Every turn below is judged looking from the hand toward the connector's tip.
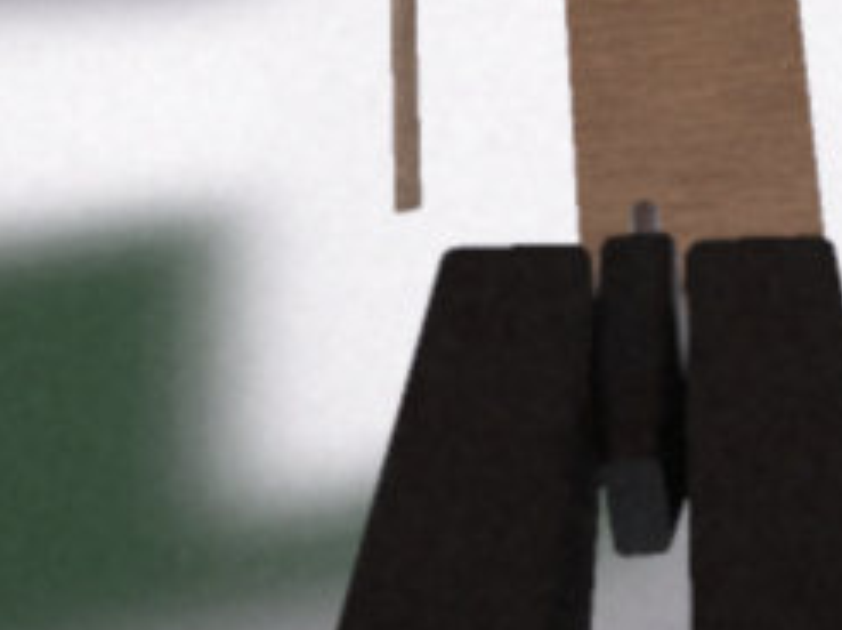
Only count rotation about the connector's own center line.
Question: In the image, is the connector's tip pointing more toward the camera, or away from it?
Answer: Away
